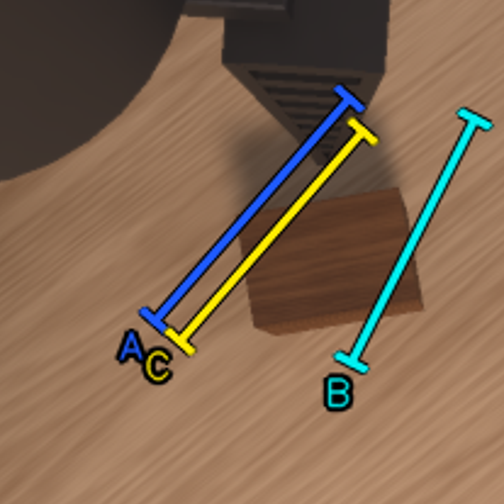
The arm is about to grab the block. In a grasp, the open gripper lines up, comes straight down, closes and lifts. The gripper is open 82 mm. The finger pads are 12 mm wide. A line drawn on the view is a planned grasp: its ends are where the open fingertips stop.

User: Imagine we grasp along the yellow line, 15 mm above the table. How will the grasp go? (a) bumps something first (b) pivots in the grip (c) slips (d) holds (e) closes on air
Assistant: c
